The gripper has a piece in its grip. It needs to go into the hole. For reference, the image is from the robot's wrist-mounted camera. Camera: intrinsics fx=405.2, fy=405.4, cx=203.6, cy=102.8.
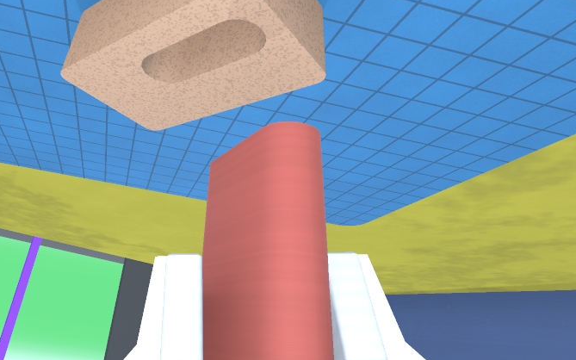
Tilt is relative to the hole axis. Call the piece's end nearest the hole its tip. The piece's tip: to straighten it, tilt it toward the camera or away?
Away, by 2°.

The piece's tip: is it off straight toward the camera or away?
Toward, by 2°.

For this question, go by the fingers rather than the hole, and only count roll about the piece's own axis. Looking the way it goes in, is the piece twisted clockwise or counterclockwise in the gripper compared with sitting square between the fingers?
It's twisted clockwise in the gripper.

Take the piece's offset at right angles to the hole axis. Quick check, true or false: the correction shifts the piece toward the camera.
True

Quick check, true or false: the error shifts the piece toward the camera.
False

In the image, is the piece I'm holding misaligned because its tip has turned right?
No

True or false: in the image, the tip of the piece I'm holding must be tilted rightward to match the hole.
True

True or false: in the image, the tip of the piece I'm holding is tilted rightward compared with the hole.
False

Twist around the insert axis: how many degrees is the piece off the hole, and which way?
26°, counterclockwise

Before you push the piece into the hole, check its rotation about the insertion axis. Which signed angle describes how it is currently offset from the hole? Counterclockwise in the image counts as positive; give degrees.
+26°

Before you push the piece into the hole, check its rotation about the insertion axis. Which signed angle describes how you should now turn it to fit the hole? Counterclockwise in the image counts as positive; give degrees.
-26°

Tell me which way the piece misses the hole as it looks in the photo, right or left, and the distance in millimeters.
Right, 18.1 millimeters
